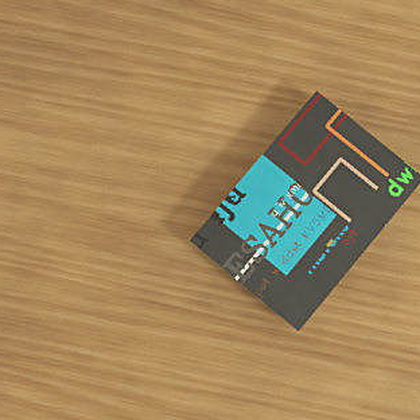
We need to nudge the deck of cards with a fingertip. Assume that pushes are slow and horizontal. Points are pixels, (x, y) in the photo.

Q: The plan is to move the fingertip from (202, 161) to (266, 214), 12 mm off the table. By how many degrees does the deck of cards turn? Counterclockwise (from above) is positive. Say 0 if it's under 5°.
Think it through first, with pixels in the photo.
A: In the photo, it goes mostly right.
The center of mass is at (308, 211).
The push's line passes below the center of mass.
Pushing right, below the center of mass, turns it counterclockwise.
Answer: 21
